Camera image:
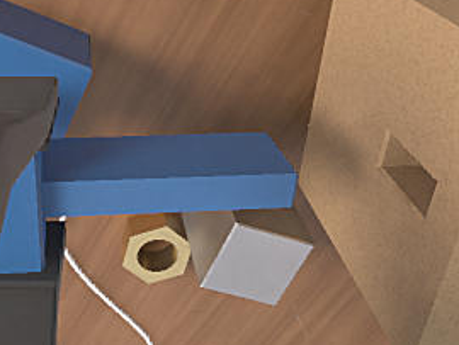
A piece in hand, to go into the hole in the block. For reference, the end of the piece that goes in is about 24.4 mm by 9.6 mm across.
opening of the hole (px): (404, 173)
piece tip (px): (282, 167)
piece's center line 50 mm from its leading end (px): (91, 174)
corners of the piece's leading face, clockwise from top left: (270, 137), (298, 175), (294, 200), (267, 161)
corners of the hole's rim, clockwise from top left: (387, 132), (434, 182), (422, 219), (378, 166)
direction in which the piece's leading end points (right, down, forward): [0.99, -0.04, 0.10]
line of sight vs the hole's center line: 62°
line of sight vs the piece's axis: 70°
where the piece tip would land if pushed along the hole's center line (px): (385, 165)
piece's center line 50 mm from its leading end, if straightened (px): (91, 171)
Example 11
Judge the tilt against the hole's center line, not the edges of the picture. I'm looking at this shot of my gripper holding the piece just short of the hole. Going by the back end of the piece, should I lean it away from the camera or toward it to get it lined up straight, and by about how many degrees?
Away from the camera, 2°
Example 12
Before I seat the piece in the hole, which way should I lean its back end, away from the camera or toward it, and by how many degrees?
Away from the camera, by 2 degrees.
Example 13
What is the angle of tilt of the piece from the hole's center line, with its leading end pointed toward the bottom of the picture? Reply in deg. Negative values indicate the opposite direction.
-1
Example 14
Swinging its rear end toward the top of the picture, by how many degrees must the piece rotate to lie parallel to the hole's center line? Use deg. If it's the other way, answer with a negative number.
1
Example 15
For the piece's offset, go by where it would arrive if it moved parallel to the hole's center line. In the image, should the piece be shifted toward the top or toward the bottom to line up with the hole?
Toward the bottom
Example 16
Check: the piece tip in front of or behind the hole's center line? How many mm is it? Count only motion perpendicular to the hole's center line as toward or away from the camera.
behind, 9.4 mm
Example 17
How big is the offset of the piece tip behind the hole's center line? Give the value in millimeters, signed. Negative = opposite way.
9.4
